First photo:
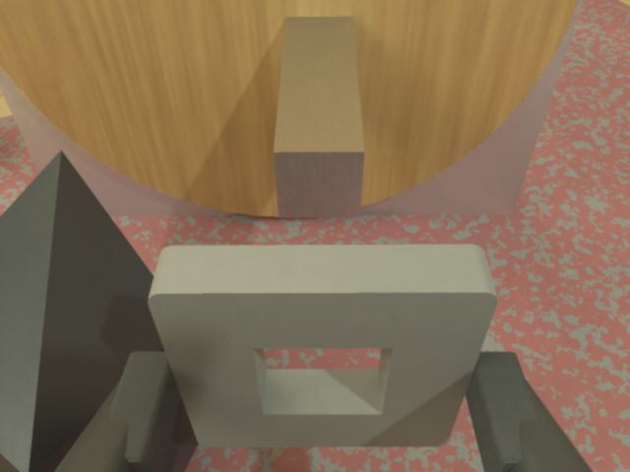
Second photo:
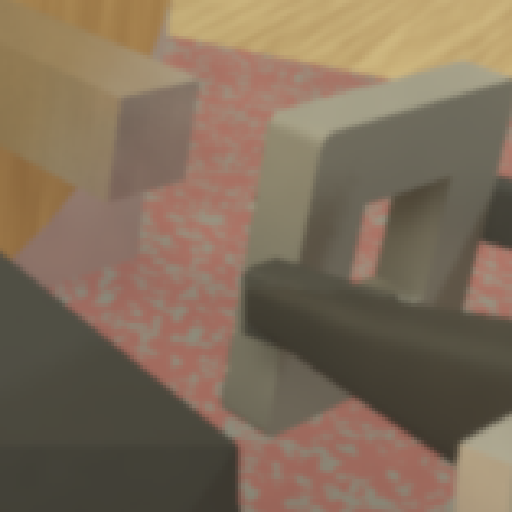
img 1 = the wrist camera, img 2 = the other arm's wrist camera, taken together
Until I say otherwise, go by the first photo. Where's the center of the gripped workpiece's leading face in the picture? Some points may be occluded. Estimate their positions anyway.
[322, 337]
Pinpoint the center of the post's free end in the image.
[319, 186]
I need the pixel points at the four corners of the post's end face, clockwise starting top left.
[273, 152], [364, 151], [360, 217], [278, 217]
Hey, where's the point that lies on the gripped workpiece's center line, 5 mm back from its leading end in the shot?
[322, 364]
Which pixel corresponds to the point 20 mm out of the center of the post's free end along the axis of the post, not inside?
[319, 257]
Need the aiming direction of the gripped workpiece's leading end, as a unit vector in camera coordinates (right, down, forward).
[0.00, -0.72, 0.70]
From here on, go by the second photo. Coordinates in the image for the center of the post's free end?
[154, 140]
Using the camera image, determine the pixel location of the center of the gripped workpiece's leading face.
[345, 230]
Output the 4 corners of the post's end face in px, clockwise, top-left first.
[120, 97], [200, 78], [185, 180], [107, 203]
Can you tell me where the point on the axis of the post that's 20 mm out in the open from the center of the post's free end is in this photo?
[248, 185]
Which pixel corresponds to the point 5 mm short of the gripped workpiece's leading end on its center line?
[374, 244]
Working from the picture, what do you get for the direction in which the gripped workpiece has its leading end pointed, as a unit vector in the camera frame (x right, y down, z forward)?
[-0.63, -0.36, 0.69]
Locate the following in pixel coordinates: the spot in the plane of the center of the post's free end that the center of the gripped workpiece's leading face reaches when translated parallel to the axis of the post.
[156, 140]
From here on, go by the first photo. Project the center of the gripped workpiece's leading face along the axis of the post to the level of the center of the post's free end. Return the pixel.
[321, 186]
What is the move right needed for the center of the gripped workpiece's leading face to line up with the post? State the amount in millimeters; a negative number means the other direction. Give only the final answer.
-0.5
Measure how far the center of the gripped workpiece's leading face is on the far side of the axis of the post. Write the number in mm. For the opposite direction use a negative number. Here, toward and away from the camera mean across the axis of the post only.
0.1
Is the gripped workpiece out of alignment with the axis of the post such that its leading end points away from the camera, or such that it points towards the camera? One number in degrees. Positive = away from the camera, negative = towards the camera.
0
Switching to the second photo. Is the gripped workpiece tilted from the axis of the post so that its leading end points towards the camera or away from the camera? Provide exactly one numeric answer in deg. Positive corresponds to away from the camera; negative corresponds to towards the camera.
0
